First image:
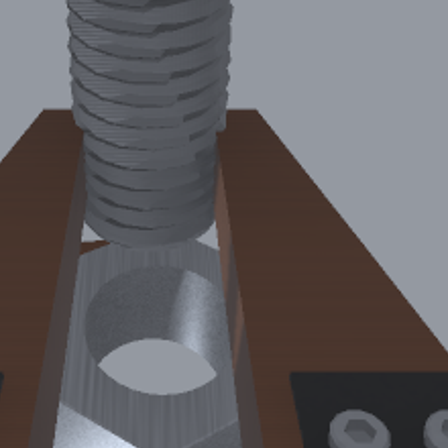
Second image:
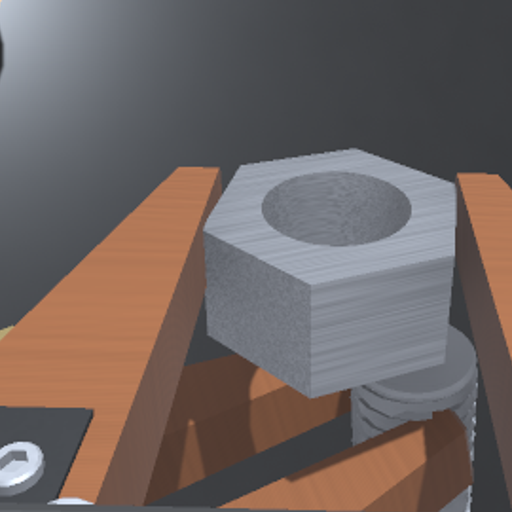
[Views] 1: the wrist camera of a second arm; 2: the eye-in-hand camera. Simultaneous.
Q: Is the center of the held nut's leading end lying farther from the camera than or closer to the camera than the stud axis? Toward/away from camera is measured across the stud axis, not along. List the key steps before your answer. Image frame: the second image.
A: The second image: leading end at (334, 308), stud at (413, 351)
The first image: leading end at (160, 325), stud at (150, 203)
Let g be the gap along the axis, d the offset away from the second image's camera, and s the offset to the right in the second image
s ≈ -14.0 mm
In the second image it looks 6.8 mm out along the axis: 0.78 g + 0.63 d + 0.04 s = 6.8
In the first image it looks 1.6 mm across the axis (right is positive): 0.92 d - 0.38 s = 1.6
Solving: g = 12.7 mm, d = -4.0 mm
Answer: closer
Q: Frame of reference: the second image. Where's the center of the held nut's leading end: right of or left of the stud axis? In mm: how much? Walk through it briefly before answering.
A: Leading end at (334, 308), stud at (413, 351)
Gap along the axis ≈ 12.7 mm
Pushed straight on, it lands at (337, 366)
Its miss has a component of 76.6 px left
Scale that way ≈ 5.49 px/mm
Offset = 76.6 / 5.49 = 14.0 mm
Answer: left, 14.0 mm
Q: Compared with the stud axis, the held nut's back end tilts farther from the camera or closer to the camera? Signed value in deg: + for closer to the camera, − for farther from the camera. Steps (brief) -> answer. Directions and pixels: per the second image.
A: Leading end at (334, 308)
20 mm back along its center line: (336, 207)
If it were straight, that would be at (330, 206)
The difference has a component of 1.4 px closer to the camera
At about 2.92 px/mm, that's 1.4 / 2.92 = 0.5 mm
Its back end leans asin(0.5 / 20) = 1° that way, so its leading end points farther from the camera
Answer: +1
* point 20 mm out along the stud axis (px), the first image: (150, 286)
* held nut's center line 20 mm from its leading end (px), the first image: (155, 397)
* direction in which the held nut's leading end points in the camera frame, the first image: [0.04, -0.82, -0.57]
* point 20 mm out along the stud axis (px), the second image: (414, 258)
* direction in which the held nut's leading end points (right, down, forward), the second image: [-0.02, 0.91, 0.41]
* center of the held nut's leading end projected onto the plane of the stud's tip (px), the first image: (161, 269)
